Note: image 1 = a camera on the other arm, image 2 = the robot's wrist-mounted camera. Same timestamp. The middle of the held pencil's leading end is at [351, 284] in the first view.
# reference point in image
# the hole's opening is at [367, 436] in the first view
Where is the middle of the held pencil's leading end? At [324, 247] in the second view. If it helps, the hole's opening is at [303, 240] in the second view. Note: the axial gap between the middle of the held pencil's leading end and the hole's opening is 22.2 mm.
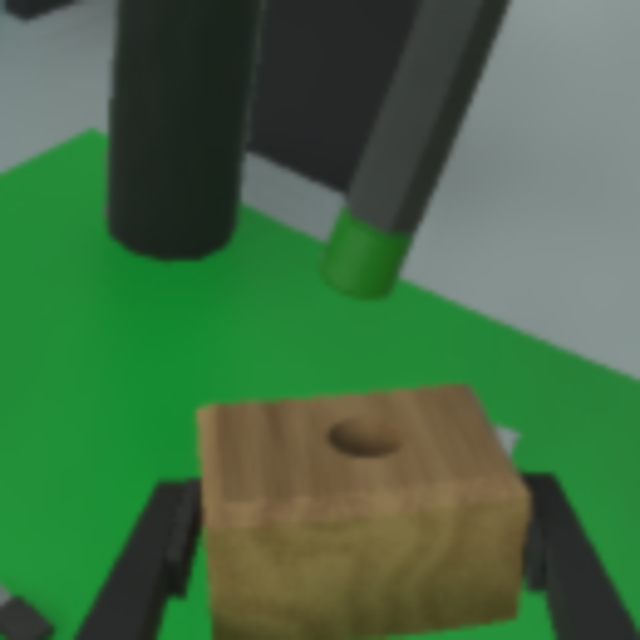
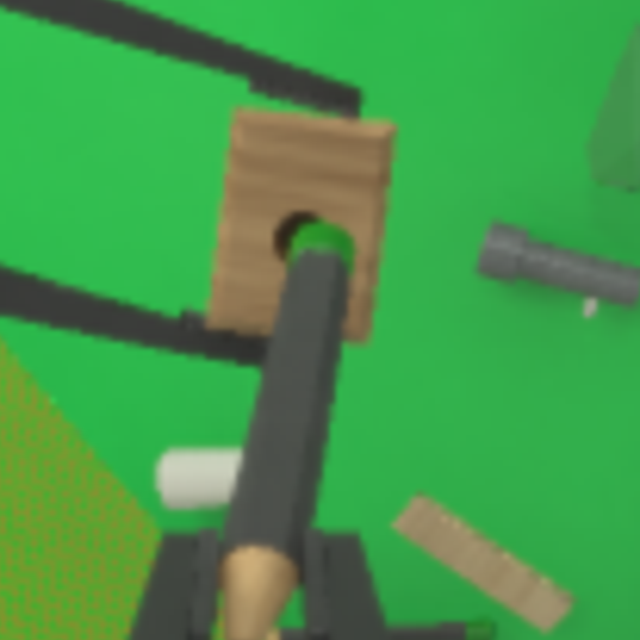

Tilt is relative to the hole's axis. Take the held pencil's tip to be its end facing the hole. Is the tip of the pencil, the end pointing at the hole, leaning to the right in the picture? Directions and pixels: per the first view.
No

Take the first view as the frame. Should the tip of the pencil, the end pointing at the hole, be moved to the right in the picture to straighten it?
Yes

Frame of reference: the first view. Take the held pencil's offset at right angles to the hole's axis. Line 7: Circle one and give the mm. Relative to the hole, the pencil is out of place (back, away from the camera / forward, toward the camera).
Back, away from the camera, 3 mm

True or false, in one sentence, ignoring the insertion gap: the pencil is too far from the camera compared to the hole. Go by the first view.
True, it is too far from the camera.

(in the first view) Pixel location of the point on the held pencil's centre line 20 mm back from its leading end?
[407, 151]

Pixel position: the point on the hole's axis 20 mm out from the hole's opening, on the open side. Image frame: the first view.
[368, 310]

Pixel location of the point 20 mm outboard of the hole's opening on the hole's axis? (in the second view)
[300, 253]

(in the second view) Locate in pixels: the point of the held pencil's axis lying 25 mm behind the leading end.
[310, 321]

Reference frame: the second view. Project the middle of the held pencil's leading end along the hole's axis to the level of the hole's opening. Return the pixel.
[325, 234]

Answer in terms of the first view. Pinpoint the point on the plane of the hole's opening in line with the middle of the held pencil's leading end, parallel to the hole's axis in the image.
[351, 423]
